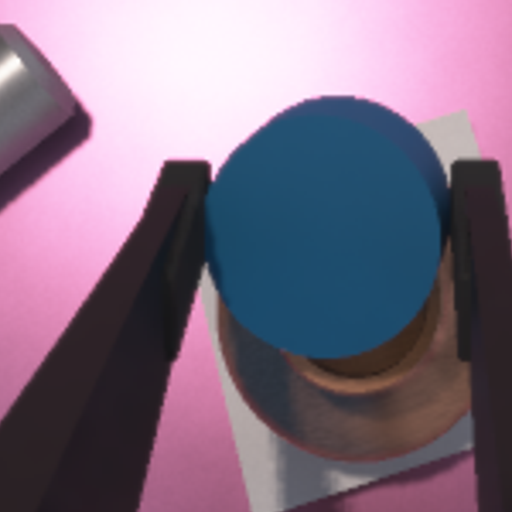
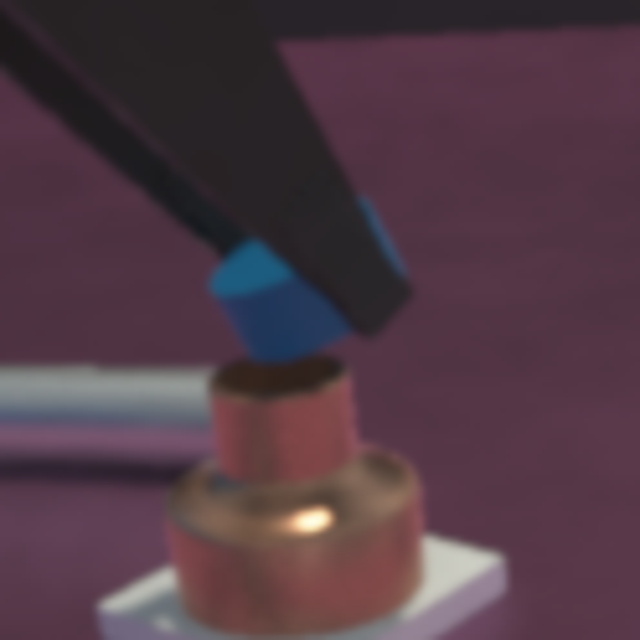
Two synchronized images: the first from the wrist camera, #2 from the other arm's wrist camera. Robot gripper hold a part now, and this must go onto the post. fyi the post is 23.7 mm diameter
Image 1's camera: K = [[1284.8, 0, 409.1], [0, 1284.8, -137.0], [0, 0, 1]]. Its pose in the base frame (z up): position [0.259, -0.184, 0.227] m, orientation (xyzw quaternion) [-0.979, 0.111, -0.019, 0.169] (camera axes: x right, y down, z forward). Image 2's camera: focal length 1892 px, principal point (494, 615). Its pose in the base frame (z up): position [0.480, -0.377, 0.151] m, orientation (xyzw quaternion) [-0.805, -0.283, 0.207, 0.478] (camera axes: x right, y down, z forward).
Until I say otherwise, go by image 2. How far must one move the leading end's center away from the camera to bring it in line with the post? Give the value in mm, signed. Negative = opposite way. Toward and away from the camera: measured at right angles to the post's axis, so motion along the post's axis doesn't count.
-7.2

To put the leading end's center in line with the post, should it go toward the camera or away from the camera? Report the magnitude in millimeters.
7.2 mm toward

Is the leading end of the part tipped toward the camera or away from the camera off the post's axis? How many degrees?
2° away

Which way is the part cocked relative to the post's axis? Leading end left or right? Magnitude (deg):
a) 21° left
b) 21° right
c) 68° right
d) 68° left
b

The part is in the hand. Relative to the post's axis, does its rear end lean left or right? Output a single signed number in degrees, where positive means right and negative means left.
-21
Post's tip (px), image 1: (355, 300)
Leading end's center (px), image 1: (340, 206)
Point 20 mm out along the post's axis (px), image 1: (349, 298)
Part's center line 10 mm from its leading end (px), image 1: (325, 228)
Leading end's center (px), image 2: (326, 313)
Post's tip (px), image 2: (277, 374)
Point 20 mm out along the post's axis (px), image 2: (263, 257)
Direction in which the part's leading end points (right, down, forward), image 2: [0.42, 0.77, 0.49]
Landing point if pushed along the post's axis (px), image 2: (330, 354)
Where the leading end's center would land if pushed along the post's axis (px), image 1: (343, 211)

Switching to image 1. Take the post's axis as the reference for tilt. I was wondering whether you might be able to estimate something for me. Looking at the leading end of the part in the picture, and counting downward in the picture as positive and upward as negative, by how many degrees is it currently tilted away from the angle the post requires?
-20°

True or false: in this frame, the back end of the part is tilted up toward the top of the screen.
False

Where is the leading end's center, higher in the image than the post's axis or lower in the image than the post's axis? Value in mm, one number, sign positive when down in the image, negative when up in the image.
-11.6
